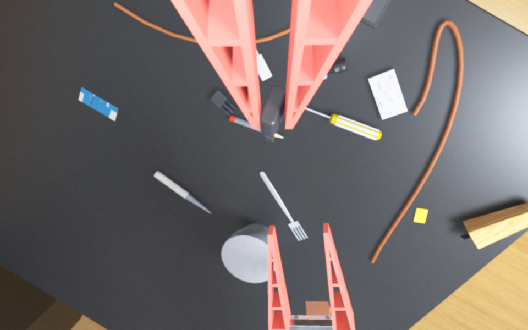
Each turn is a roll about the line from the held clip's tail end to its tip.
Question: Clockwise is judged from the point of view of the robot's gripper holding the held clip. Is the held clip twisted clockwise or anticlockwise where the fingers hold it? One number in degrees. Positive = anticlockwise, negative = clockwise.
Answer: -20.7

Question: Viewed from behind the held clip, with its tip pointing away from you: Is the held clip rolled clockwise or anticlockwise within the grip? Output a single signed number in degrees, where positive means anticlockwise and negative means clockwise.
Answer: -20.7

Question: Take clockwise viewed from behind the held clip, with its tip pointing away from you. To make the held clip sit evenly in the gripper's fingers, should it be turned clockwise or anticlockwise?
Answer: anticlockwise

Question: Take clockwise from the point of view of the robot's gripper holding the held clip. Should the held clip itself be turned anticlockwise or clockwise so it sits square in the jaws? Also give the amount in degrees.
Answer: anticlockwise, 20.7 deg
